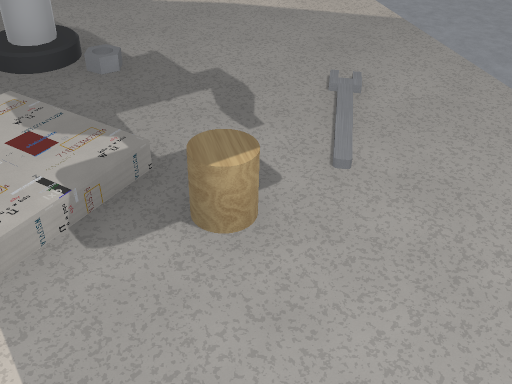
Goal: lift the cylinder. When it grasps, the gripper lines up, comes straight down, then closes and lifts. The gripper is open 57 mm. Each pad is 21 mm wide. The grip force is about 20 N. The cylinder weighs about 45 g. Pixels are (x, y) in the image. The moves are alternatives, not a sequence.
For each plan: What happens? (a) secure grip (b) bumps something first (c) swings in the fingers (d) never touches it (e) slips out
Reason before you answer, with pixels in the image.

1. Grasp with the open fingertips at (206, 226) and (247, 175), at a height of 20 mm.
Way in: a finger hits the cylinder at (233, 132).
Answer: b

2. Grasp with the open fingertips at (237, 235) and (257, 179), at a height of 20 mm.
Way in: a finger hits the cylinder at (254, 137).
Answer: b
